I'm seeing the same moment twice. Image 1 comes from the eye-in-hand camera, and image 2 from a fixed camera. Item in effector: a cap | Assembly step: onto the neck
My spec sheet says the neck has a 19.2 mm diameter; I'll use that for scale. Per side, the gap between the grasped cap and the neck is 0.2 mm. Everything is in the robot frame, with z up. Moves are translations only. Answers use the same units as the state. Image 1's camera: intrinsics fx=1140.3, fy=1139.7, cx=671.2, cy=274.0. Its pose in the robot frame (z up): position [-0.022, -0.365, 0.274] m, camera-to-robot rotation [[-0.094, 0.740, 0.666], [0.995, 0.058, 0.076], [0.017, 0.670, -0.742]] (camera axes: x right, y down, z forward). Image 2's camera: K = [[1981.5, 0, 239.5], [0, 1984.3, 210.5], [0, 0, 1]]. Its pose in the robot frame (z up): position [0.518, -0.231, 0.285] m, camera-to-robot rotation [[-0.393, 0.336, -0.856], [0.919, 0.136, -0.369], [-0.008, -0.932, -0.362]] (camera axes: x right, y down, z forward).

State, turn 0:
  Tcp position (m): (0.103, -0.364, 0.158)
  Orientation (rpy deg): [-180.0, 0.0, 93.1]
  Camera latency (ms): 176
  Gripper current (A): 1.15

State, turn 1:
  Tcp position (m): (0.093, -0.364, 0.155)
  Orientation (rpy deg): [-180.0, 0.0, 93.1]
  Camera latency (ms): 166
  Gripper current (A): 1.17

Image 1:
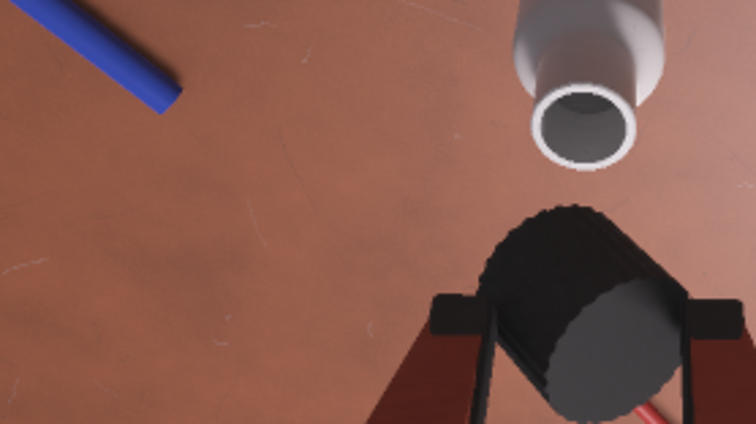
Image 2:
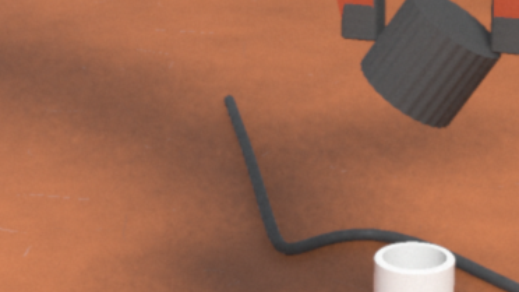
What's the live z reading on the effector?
0.155

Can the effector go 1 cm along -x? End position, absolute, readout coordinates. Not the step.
(0.083, -0.364, 0.155)

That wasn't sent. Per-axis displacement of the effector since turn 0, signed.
(-0.010, 0.000, -0.003)
